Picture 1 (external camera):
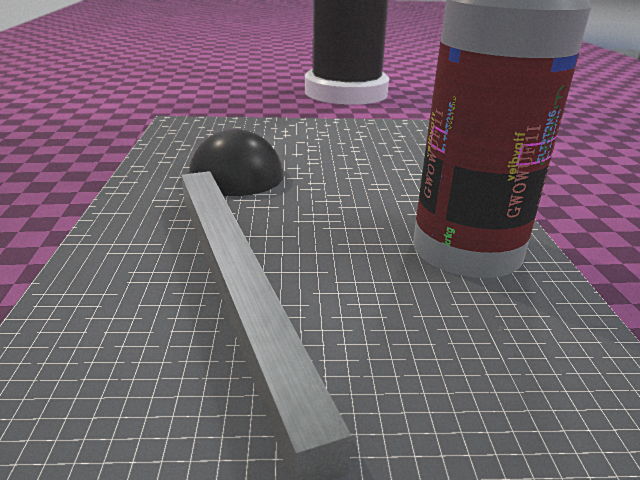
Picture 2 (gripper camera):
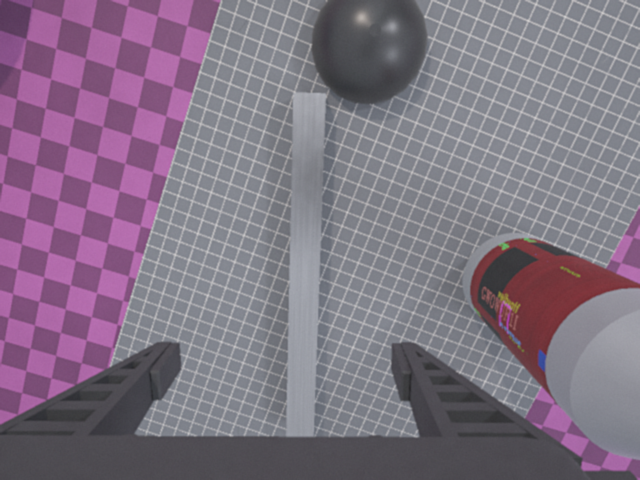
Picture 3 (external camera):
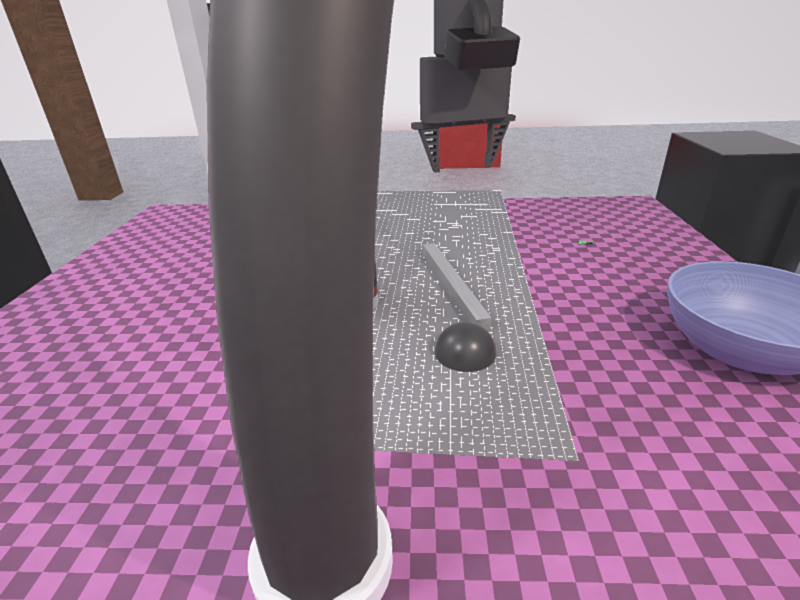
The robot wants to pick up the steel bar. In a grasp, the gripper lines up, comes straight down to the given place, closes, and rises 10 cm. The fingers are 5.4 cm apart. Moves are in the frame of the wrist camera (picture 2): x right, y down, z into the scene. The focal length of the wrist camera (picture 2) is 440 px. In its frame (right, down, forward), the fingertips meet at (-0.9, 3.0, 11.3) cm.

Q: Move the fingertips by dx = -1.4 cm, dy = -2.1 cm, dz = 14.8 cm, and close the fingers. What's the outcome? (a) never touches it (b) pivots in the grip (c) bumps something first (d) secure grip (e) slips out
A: d
